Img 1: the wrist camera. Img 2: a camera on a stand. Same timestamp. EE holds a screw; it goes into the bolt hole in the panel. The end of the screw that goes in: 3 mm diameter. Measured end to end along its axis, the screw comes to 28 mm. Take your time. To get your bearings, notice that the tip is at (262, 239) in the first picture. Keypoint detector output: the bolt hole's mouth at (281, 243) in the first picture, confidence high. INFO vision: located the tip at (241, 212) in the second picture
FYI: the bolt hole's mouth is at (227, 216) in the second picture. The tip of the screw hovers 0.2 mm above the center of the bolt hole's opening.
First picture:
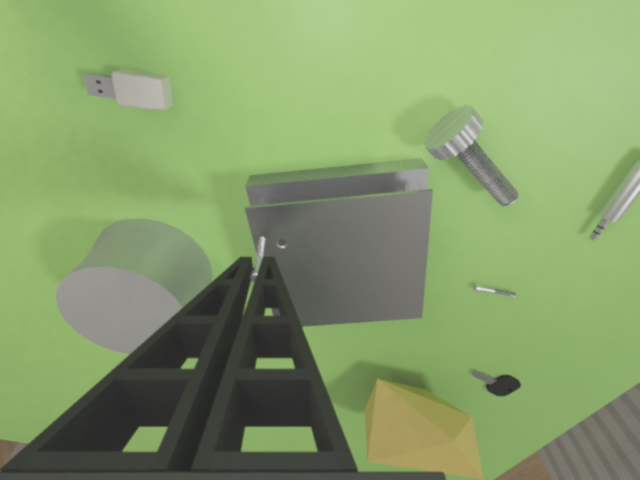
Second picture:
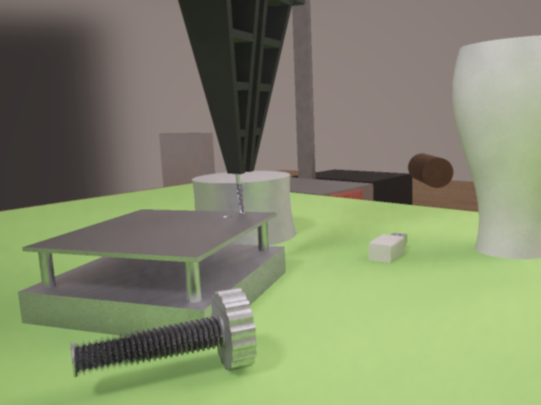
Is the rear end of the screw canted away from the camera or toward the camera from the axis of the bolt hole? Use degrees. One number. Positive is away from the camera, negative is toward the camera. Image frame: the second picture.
-3
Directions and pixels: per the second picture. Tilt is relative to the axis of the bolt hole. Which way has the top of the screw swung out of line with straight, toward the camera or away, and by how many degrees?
Toward the camera, 3°
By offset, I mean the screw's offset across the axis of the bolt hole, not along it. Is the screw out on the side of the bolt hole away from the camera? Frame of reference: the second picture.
Yes
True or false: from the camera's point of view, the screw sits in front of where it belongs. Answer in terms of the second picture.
False
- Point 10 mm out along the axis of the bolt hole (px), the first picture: (279, 256)
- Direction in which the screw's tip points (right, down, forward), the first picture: [-0.06, -0.56, 0.82]
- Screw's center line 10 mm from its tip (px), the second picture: (240, 192)
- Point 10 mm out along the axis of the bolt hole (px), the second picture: (226, 195)
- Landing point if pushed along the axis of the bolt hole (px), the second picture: (241, 213)
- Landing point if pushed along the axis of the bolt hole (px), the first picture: (262, 238)
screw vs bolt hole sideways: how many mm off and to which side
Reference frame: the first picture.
9.1 mm, left
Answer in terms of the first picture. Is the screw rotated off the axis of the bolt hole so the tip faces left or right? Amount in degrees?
3 deg left
